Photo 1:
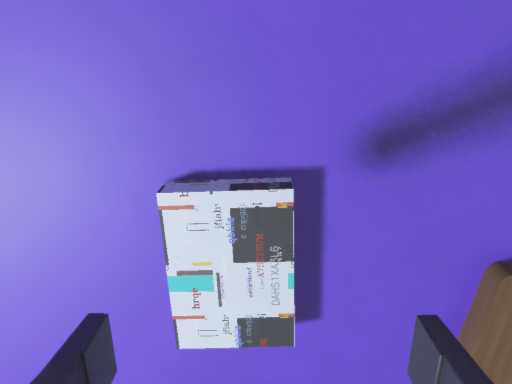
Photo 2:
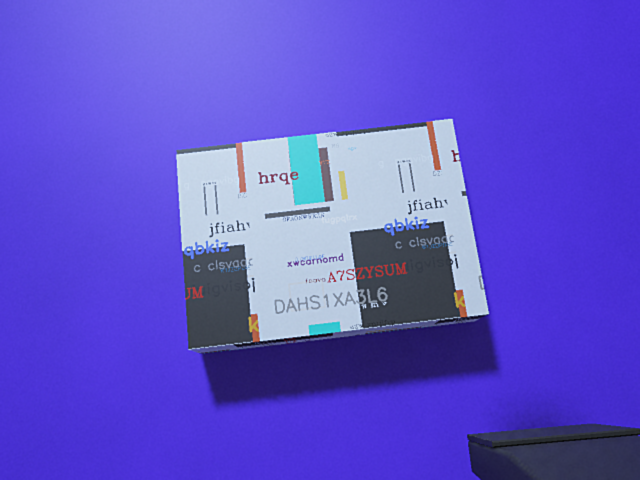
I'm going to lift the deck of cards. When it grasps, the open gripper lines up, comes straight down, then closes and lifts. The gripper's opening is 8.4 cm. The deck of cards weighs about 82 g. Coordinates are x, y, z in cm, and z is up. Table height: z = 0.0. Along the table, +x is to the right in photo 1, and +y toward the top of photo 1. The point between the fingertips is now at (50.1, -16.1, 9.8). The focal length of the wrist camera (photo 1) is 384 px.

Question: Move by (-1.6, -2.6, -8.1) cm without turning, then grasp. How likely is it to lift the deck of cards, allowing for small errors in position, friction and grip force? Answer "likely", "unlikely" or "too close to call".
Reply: too close to call

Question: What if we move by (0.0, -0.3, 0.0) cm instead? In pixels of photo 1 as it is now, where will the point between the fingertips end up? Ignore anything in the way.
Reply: (261, 352)

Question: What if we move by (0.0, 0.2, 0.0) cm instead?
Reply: (261, 339)
